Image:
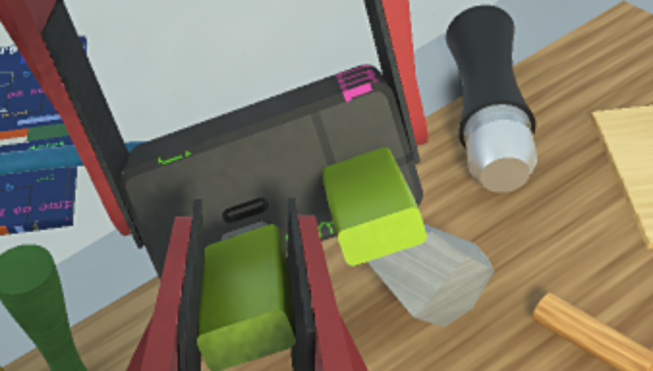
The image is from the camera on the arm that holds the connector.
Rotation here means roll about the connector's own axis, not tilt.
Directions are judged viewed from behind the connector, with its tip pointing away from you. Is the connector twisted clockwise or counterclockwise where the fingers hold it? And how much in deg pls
19.6° counterclockwise
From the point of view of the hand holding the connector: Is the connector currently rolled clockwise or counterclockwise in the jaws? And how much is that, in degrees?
19.6° counterclockwise
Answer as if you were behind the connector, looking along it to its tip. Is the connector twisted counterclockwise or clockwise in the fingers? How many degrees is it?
19.6° counterclockwise
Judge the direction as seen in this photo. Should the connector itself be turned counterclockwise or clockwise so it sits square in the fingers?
clockwise
